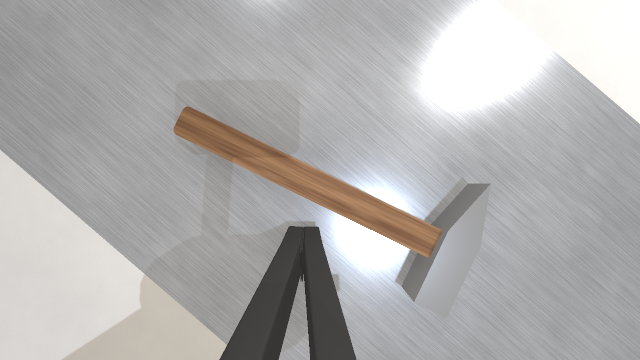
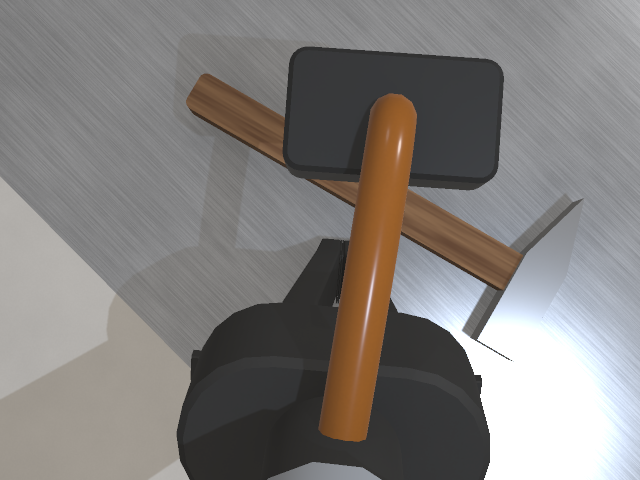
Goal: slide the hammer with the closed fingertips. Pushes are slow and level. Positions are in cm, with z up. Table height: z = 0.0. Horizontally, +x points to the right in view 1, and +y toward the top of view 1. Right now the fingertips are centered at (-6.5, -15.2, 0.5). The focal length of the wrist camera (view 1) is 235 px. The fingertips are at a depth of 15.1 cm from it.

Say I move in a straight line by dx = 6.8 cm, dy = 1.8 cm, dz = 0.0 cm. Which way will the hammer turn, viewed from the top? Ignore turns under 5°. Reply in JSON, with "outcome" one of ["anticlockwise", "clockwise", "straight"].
{"outcome": "clockwise"}
